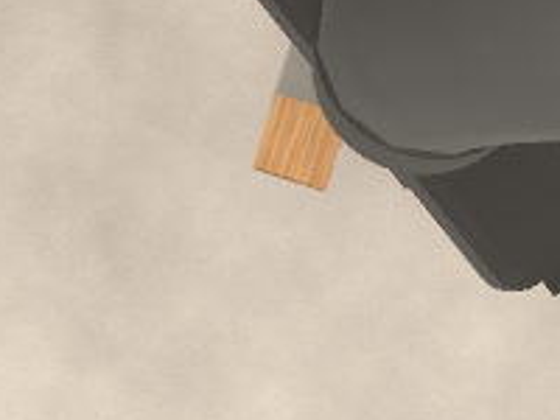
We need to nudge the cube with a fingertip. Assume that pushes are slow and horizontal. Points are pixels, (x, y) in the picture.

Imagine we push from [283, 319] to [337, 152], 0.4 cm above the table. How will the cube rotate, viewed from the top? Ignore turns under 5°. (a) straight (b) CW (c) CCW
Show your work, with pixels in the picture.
In the picture, it goes mostly up.
The center of mass is at [301, 143].
The push's line passes right of the center of mass.
Pushing up, right of the center of mass, turns it counterclockwise.
Answer: c
